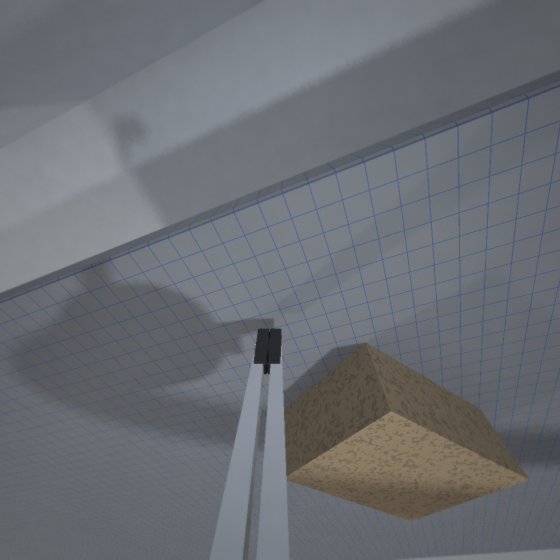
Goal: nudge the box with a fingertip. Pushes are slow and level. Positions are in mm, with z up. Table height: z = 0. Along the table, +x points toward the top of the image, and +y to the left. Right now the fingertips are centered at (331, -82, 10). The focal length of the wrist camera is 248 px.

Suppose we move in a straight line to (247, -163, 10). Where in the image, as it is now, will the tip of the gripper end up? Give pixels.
(374, 414)

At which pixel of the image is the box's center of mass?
(390, 440)

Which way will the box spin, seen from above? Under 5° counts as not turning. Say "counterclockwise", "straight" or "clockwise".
straight

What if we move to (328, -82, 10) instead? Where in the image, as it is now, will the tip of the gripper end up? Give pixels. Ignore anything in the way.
(270, 336)

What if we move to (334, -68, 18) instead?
(243, 337)

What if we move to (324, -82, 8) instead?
(269, 338)

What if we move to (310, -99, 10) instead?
(296, 356)

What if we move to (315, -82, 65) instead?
(264, 440)

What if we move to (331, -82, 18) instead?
(269, 342)

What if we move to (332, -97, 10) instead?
(293, 332)
